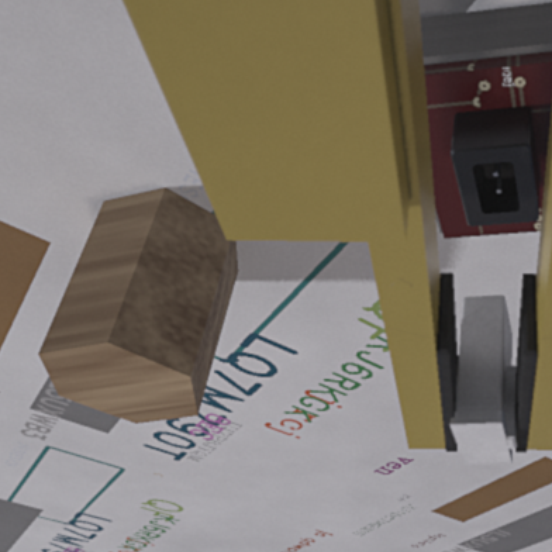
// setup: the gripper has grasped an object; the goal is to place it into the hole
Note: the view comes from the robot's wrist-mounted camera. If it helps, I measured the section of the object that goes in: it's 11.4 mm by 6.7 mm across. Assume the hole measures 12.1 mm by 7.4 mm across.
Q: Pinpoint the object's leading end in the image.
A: (488, 316)
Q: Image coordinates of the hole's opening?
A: (496, 188)
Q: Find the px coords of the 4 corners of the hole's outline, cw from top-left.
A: (471, 164), (512, 161), (520, 211), (482, 214)
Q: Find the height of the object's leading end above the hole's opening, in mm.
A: 30.8 mm
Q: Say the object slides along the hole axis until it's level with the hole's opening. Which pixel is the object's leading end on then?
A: (495, 181)
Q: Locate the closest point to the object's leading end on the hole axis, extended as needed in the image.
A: (490, 323)
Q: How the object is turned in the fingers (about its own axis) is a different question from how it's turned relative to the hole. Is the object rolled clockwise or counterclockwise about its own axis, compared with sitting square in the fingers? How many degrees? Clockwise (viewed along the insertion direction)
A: Counterclockwise, 8.5 deg
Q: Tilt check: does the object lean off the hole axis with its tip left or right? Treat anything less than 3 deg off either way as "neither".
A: neither
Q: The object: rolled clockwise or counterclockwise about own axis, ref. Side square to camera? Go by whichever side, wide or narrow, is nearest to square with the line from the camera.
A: Counterclockwise
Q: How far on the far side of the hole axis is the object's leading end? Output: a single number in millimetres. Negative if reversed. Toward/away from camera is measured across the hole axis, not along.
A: -1.7
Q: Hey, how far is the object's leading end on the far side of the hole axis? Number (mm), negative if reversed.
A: -1.7
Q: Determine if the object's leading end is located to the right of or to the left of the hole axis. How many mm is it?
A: Left, 0.3 mm
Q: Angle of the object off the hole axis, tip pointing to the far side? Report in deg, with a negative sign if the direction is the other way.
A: -0.7
